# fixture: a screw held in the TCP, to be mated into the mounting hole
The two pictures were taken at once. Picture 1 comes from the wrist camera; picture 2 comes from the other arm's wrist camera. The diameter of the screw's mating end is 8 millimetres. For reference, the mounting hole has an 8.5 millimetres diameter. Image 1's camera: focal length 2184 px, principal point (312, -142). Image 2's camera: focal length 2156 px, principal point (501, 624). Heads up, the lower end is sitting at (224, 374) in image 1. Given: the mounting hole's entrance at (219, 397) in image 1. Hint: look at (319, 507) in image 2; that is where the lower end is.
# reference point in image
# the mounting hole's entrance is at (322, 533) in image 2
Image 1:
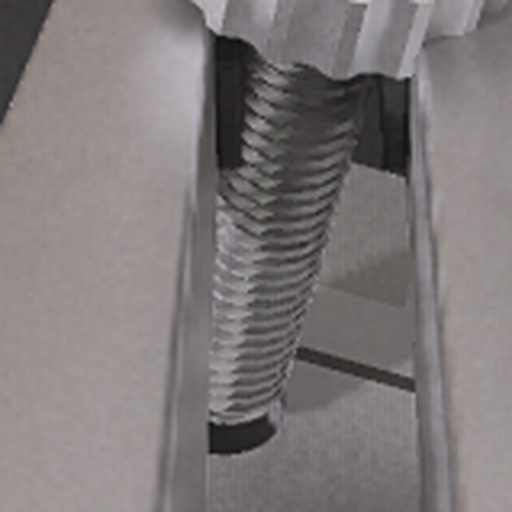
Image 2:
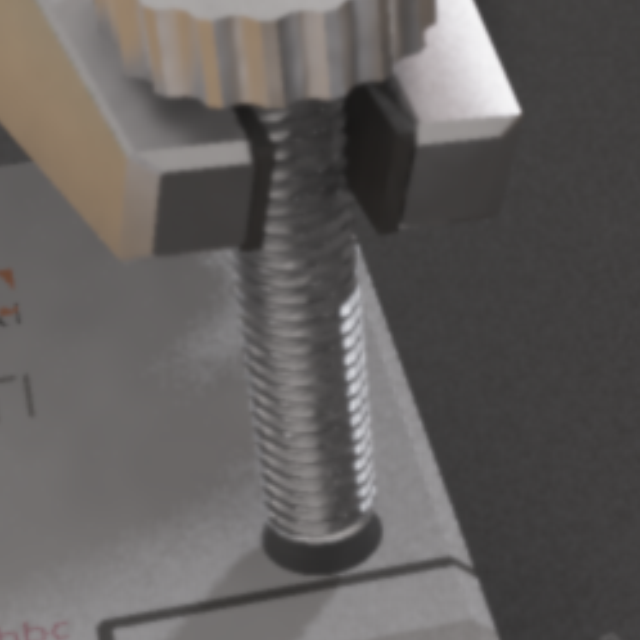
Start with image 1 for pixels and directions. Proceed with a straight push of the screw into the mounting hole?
Yes. It's lined up and straight, so guide it straight in.
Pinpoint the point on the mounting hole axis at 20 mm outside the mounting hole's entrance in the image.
(272, 191)
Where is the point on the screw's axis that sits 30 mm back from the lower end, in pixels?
(309, 41)
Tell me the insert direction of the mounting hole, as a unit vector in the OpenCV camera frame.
[-0.18, 0.75, 0.64]
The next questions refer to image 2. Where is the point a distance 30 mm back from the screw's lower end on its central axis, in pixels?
(281, 129)
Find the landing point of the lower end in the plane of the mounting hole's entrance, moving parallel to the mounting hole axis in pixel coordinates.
(322, 533)
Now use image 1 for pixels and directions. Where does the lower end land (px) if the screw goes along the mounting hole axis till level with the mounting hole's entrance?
(218, 397)
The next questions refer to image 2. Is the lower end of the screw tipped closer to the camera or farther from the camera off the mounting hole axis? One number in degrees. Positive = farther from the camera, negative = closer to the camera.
0
